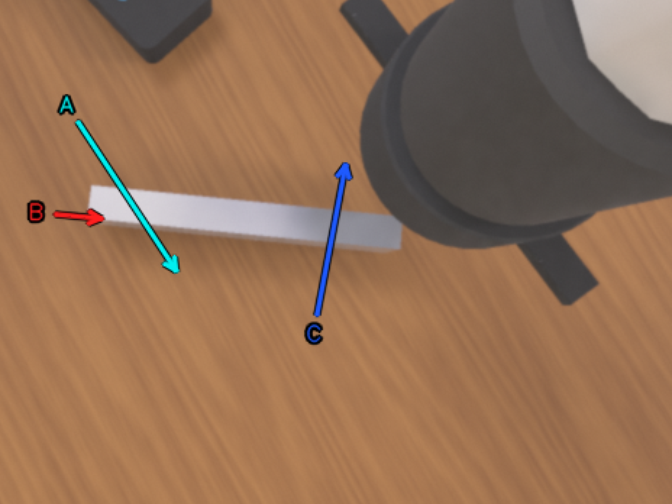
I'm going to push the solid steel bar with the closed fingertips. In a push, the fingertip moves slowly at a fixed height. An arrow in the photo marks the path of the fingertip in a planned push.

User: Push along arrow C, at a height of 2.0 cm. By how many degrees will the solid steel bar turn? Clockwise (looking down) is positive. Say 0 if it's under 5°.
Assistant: -31
